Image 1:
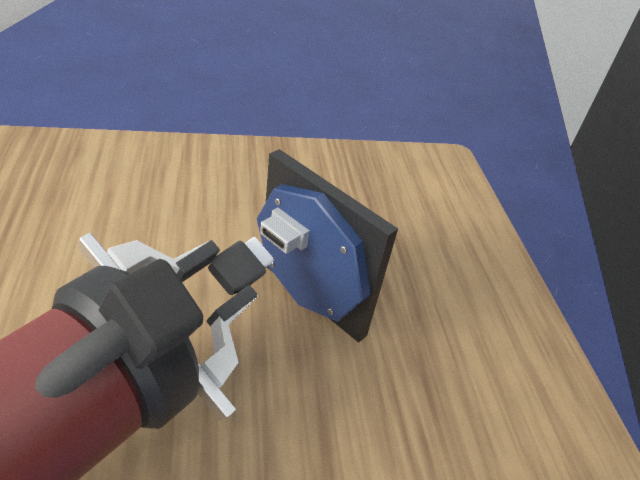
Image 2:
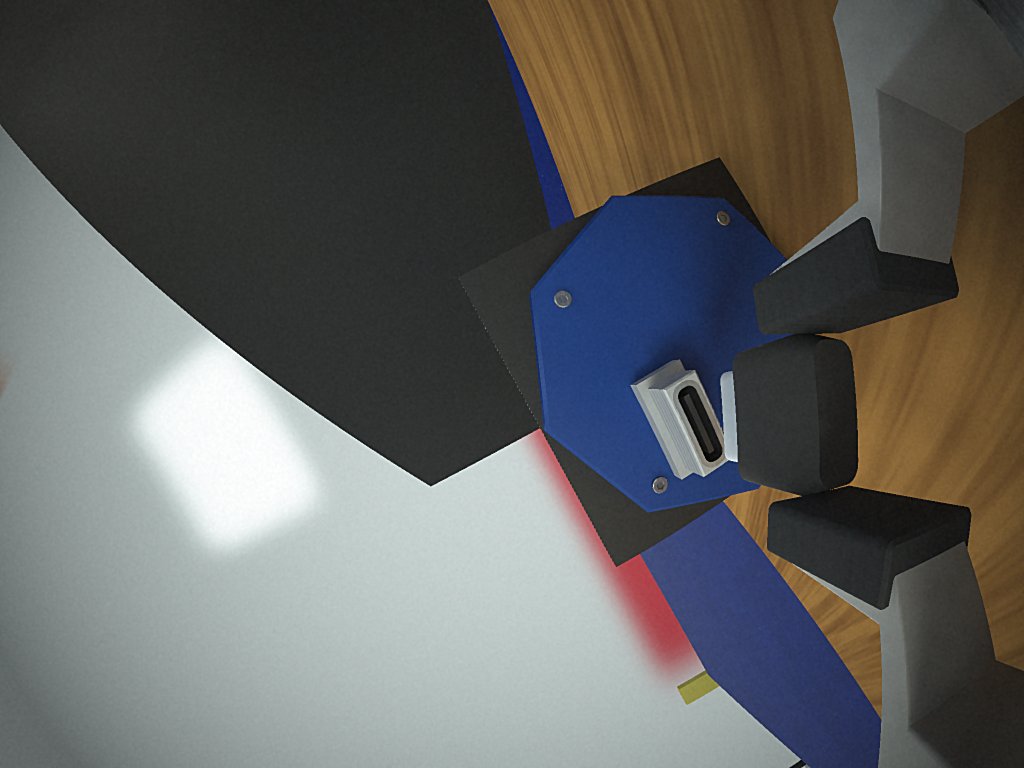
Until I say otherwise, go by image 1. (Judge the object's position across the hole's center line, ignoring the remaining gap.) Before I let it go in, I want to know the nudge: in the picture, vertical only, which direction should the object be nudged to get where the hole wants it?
Up
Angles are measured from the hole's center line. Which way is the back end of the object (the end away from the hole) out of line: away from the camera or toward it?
Toward it
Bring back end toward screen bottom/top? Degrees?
Toward screen top, 4°
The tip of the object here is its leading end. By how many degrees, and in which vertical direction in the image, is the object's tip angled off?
4° up
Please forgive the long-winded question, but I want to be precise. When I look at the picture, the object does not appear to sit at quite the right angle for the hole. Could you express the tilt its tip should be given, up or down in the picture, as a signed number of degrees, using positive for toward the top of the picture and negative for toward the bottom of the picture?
-4°
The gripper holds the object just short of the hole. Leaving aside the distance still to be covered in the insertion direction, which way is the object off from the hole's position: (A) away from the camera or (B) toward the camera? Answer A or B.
A
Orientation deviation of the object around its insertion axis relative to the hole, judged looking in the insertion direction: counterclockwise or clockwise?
clockwise
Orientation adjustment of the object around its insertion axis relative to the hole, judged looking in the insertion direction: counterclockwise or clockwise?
counterclockwise
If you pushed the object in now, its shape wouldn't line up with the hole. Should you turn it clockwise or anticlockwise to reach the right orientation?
Turn it anticlockwise.
